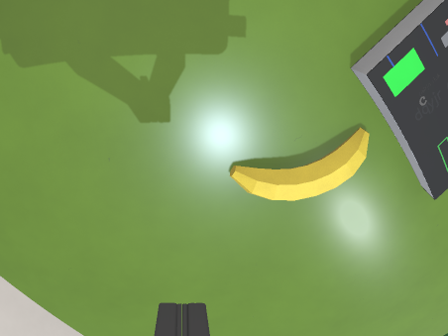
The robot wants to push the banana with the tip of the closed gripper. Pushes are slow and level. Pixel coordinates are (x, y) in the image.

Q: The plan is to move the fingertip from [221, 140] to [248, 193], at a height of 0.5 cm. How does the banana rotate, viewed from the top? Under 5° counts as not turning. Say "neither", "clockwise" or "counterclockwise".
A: counterclockwise
